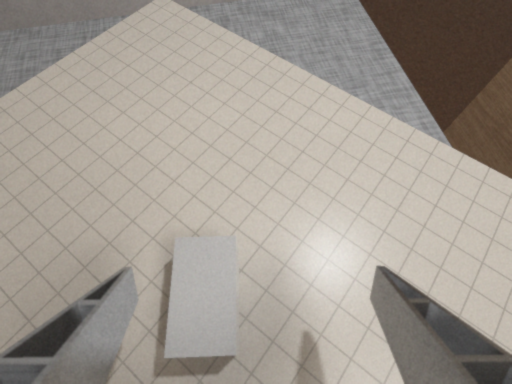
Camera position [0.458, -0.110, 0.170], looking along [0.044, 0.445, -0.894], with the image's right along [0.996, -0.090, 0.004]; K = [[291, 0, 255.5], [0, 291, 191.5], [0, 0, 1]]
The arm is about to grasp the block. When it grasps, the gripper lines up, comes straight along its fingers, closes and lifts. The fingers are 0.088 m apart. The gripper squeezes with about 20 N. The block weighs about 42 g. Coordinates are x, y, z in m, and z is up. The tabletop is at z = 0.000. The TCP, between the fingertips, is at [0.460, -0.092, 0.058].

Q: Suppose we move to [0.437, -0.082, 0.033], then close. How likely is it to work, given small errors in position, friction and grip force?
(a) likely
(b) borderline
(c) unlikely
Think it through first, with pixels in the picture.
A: Open fingertips: [106, 276] and [298, 275]
Their height above the table: 0.033 m
Way in: clear.
The fingers overlap it by 0.002 m from their tips.
Width at the pads: 0.030 m
Once gripped, the pads press on it head-on.
Weight: about 42 g
Center of mass: [207, 295]
The pads can hold that.
Answer: a

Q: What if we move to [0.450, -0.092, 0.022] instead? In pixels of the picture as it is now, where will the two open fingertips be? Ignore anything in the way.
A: [142, 298] and [324, 297]

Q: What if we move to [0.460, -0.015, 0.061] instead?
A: [148, 117] and [331, 116]

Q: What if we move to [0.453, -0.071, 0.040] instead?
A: [140, 244] and [332, 243]

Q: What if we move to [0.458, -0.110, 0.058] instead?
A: [126, 338] and [383, 337]

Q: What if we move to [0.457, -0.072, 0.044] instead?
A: [146, 243] and [344, 242]

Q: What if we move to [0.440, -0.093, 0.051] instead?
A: [90, 294] and [316, 293]
